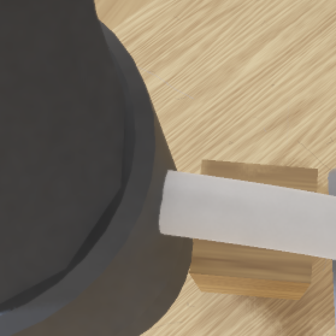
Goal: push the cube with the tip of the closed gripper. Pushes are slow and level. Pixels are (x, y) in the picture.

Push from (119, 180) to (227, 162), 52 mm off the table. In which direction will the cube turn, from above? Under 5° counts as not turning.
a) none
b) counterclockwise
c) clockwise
c
